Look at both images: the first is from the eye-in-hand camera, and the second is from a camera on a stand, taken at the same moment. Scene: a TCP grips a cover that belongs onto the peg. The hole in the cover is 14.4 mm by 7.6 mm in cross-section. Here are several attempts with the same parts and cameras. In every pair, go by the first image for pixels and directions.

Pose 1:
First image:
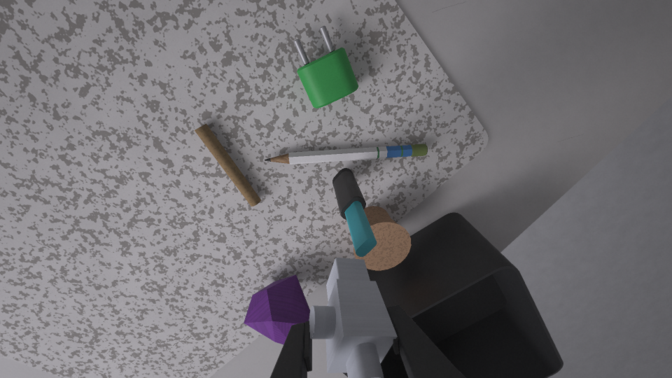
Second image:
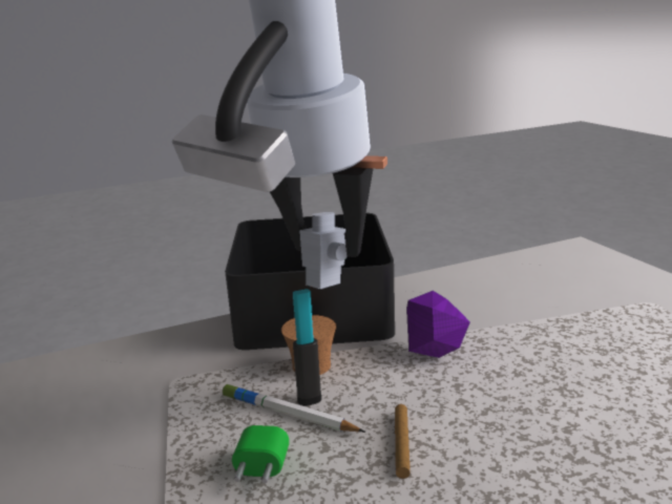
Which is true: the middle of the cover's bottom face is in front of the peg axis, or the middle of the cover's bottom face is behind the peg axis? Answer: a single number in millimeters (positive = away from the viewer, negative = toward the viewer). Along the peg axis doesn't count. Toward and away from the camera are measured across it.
10.2
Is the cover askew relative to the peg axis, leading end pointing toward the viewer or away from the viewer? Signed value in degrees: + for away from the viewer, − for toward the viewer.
-8
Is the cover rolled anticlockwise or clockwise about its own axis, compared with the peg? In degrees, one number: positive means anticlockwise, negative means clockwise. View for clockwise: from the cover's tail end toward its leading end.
28
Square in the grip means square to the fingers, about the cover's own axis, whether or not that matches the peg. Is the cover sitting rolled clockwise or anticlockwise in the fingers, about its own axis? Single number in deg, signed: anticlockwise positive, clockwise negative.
-20
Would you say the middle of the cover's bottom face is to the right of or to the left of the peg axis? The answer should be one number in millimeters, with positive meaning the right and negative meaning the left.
-14.7

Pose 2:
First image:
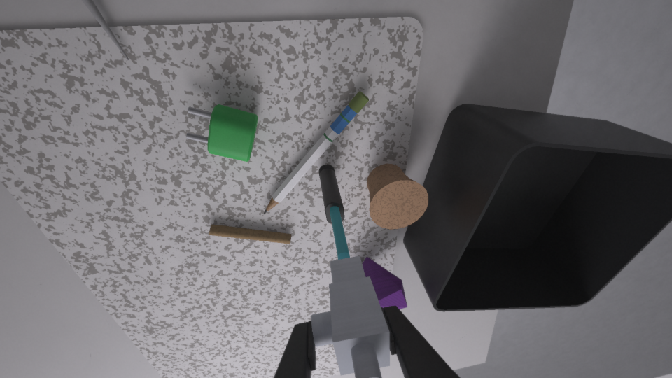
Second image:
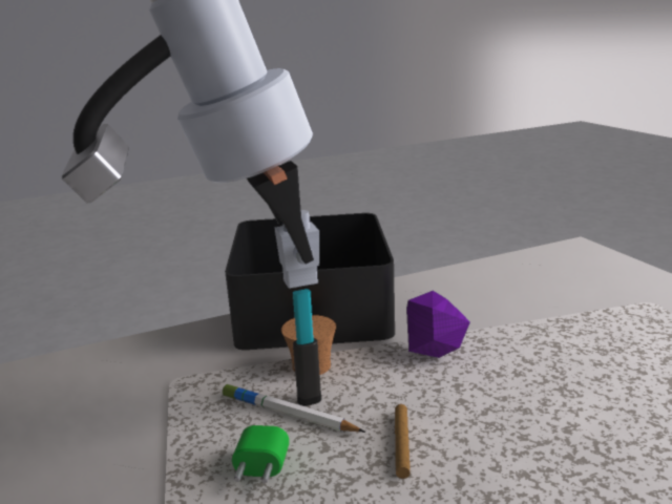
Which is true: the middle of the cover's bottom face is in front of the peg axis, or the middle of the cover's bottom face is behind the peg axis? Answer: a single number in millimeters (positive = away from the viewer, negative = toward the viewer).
0.0
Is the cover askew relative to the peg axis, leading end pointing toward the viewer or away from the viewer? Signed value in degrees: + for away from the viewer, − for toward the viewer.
0
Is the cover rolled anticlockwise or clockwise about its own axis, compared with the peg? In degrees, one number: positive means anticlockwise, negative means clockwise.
0
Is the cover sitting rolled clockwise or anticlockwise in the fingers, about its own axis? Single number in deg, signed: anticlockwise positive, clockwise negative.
0
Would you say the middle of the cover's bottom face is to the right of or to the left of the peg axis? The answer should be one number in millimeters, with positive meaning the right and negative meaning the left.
0.0

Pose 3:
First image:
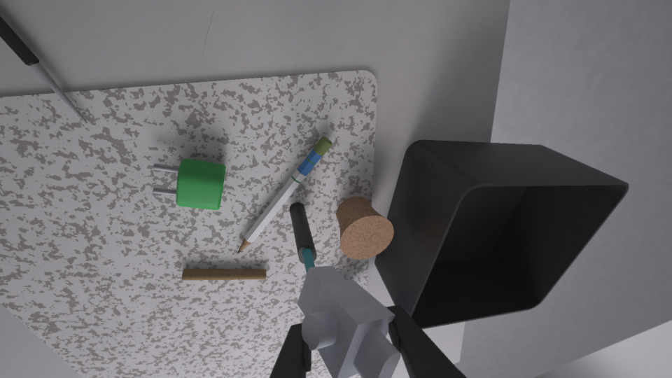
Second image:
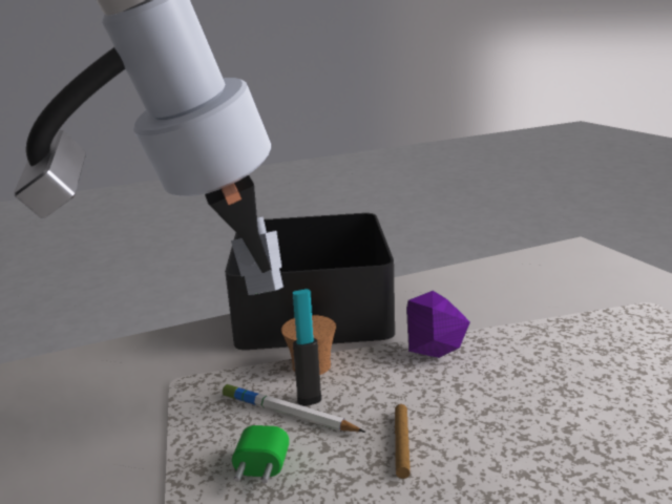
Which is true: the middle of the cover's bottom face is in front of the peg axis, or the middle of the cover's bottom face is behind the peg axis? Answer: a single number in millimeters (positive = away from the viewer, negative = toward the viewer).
-27.3
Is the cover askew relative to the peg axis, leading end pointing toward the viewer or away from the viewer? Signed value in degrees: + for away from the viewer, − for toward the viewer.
4
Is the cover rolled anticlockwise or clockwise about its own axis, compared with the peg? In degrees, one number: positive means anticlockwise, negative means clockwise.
-32
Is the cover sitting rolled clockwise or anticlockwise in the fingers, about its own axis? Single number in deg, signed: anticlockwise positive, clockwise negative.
-30
